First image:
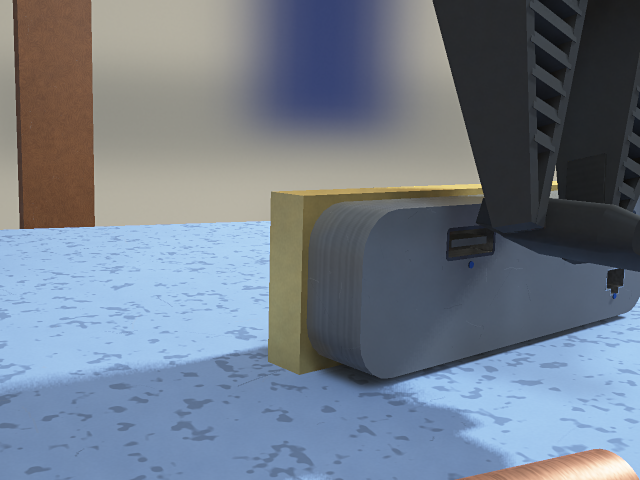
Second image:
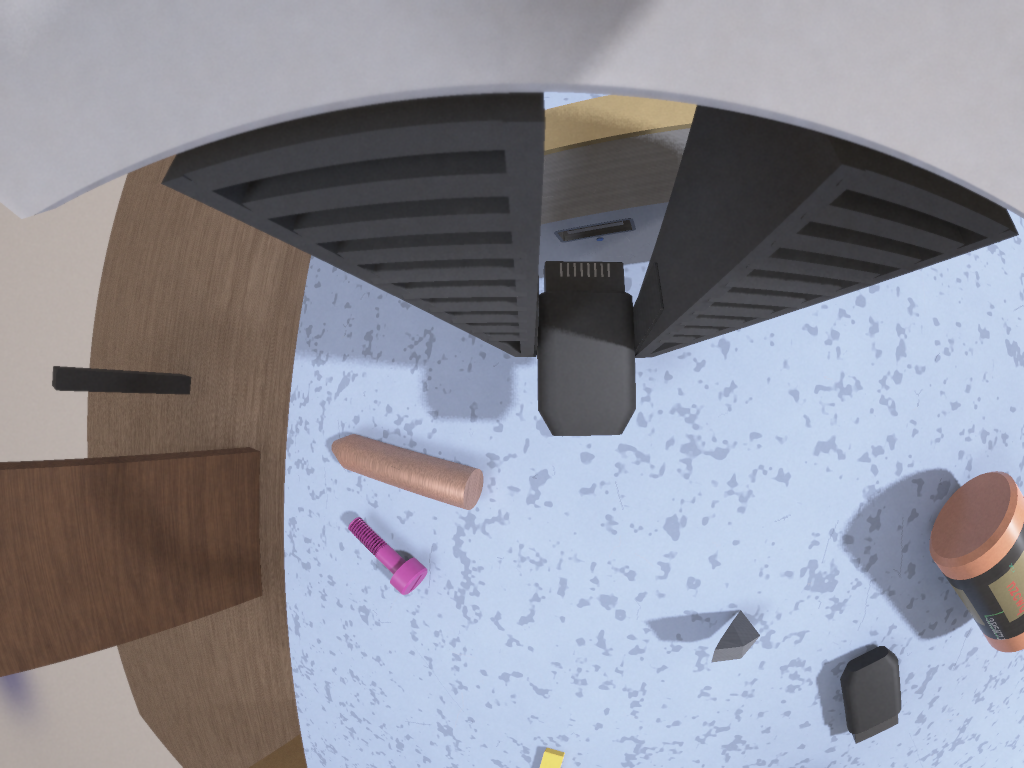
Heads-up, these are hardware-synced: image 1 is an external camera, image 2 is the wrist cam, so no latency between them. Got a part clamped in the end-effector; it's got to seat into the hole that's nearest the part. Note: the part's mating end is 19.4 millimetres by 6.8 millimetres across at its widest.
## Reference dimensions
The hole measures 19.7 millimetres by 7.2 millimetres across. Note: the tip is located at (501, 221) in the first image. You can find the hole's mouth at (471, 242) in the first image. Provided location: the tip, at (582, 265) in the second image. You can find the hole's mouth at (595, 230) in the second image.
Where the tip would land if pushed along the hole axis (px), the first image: (465, 216)

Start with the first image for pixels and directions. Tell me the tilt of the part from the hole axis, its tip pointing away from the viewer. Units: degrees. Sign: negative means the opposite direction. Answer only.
+4

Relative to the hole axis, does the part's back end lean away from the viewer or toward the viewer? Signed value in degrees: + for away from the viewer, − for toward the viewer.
-4

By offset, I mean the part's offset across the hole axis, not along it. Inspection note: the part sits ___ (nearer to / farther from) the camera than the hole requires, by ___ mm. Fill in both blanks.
Nearer to, 4 mm

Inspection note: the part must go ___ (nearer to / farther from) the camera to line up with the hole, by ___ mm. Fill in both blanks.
Farther from, 4 mm
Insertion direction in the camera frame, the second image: [-0.08, -0.99, 0.07]
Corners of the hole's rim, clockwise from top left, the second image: (557, 232), (629, 219), (632, 229), (564, 241)

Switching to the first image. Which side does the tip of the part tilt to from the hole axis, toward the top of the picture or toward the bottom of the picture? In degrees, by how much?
Up, 1 degree
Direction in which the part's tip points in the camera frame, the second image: [-0.01, -1.00, 0.04]

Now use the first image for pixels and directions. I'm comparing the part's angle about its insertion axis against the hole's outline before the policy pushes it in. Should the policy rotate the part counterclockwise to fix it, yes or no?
Yes.

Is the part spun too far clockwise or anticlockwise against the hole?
clockwise
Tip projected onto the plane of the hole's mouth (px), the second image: (577, 222)
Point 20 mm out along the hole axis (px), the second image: (604, 301)
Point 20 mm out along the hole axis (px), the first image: (534, 252)
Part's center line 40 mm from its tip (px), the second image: (586, 427)
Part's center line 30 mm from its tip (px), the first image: (604, 236)
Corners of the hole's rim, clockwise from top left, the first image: (449, 231), (494, 227), (492, 251), (448, 257)

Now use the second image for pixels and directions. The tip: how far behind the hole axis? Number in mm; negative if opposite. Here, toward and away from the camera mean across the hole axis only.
-7

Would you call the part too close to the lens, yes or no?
Yes
